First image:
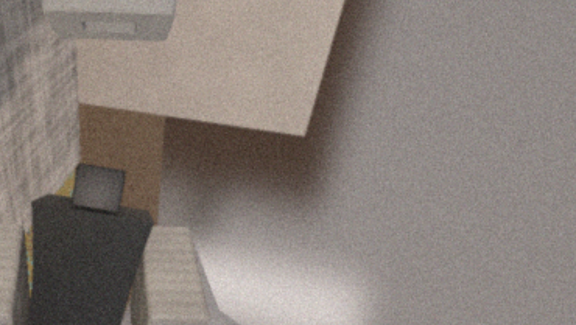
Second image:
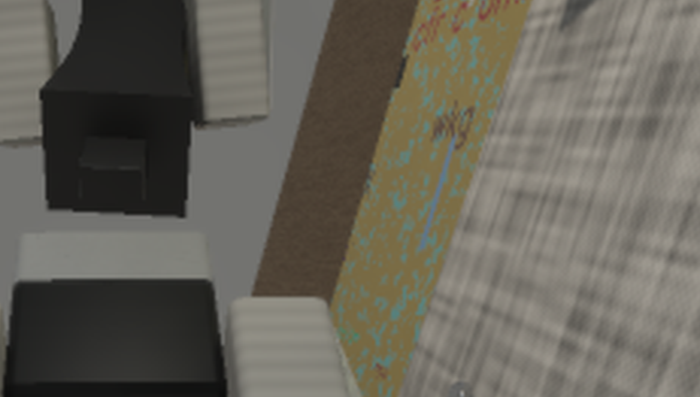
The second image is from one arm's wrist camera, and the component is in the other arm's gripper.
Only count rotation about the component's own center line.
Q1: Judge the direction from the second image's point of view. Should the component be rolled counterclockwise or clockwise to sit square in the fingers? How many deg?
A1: Counterclockwise, 5°
